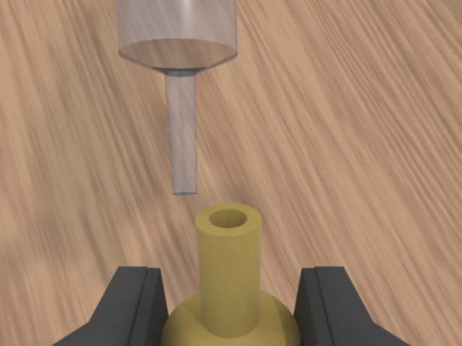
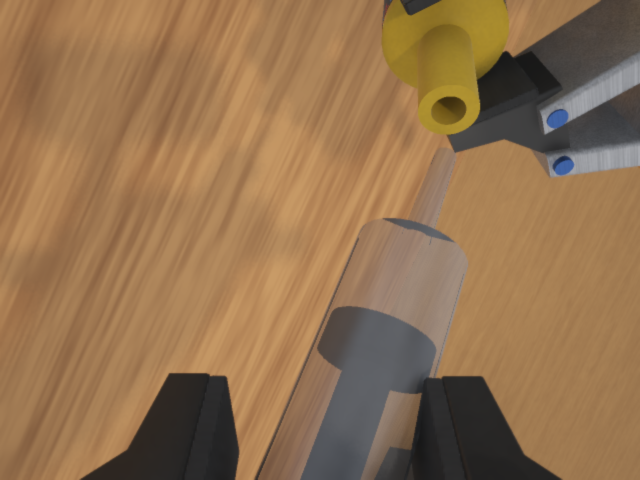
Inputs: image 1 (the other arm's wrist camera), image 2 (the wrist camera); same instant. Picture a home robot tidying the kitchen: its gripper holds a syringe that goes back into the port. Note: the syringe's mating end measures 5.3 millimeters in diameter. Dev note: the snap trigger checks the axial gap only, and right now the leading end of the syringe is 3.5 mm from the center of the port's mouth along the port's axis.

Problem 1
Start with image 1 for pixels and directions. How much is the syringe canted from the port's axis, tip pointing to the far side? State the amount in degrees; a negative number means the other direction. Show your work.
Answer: If it were straight, the syringe would be seen about 65° from end-on
It's seen about 82° from end-on
Its rear end leans 82 - 65 = 17° to the far side, so its tip points to the near side
Answer: -17
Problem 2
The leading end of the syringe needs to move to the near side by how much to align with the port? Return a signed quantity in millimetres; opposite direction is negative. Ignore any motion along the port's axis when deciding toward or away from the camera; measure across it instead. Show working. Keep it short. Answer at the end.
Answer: Image 1: tip at [185, 193], port at [228, 218]
Image 2: tip at [445, 155], port at [448, 110]
Let g be the gap along the axis, d the offset away from image 1's camera, and s the offset to the right in image 1
s ≈ -7.2 mm
In image 1 it looks 4.4 mm out along the axis: 0.87 g + 0.5 d + 0.03 s = 4.4
In image 2 it looks -1.1 mm across the axis (right is positive): -0.96 d - 0.28 s = -1.1
Solving: g = 3.4 mm, d = 3.2 mm
Answer: 3.2
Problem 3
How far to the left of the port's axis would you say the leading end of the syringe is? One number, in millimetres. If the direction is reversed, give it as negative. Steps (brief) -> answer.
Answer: Tip at [185, 193], port at [228, 218]
Gap along the axis ≈ 3.5 mm
Pushed straight in, it lands at [186, 211]
Its miss has a component of 41.4 px left
Scale that way ≈ 5.79 px/mm
Offset = 41.4 / 5.79 = 7.2 mm
Answer: 7.2
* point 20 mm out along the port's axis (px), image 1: [225, 100]
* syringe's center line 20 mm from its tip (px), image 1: [180, 75]
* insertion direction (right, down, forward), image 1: [0.02, 0.92, 0.38]
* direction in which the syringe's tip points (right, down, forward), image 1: [0.03, 1.00, 0.08]
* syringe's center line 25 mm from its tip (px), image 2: [408, 260]
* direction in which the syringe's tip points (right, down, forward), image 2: [0.38, -0.81, 0.45]
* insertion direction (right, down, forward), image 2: [0.12, -0.78, 0.61]
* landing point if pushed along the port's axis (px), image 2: [445, 143]
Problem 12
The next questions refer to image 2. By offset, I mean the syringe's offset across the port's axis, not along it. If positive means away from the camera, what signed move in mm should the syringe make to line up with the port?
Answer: -7.8 mm
